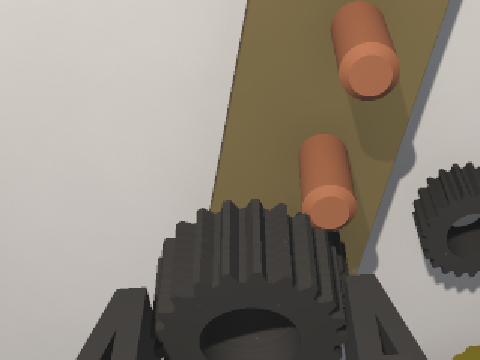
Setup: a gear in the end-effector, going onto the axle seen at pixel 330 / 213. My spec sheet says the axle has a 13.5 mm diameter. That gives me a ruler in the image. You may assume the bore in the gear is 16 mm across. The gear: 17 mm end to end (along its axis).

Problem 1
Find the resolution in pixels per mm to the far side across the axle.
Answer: 3.4
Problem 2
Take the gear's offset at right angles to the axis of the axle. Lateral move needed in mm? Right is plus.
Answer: 17.0 mm
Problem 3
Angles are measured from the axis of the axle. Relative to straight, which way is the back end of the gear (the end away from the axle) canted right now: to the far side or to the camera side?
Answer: Far side
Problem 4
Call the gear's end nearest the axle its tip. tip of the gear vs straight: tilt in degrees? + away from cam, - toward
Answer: -7°
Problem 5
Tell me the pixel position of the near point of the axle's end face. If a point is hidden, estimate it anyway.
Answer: (329, 196)
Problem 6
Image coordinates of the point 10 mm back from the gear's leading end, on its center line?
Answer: (249, 310)
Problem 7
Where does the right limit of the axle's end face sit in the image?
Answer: (349, 212)
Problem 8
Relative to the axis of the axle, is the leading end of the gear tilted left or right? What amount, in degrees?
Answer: 1° left
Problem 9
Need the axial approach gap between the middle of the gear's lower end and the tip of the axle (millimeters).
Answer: 48.1
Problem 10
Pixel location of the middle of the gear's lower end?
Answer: (249, 268)
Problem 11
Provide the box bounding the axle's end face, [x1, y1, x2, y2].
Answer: [310, 196, 349, 229]
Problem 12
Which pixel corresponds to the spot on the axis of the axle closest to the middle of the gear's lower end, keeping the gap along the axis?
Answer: (347, 351)
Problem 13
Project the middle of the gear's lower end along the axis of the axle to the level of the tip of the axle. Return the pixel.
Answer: (252, 137)
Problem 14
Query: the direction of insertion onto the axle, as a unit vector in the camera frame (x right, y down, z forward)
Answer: [-0.06, -0.62, 0.78]
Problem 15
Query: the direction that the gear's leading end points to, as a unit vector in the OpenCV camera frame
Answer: [-0.08, -0.70, 0.71]
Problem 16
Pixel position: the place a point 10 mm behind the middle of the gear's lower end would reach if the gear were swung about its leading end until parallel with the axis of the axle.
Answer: (248, 306)
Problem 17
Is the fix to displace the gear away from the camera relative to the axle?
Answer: Yes
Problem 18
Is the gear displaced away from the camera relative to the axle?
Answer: No
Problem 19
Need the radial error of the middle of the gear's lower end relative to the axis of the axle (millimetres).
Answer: 27.4
